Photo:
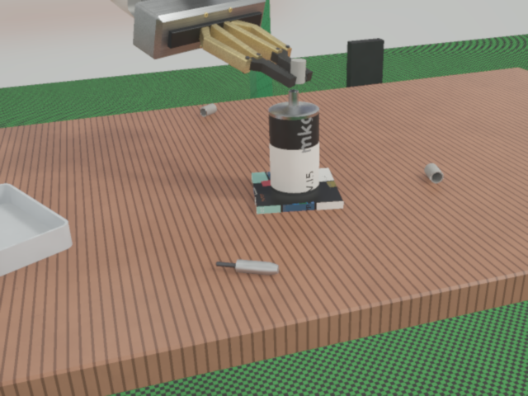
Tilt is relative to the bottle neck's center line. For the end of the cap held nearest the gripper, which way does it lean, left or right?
right

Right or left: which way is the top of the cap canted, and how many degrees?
Right, 4 degrees

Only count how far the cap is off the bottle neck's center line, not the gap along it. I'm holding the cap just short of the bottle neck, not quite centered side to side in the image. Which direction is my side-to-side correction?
Leftward.

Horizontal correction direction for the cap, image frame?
left
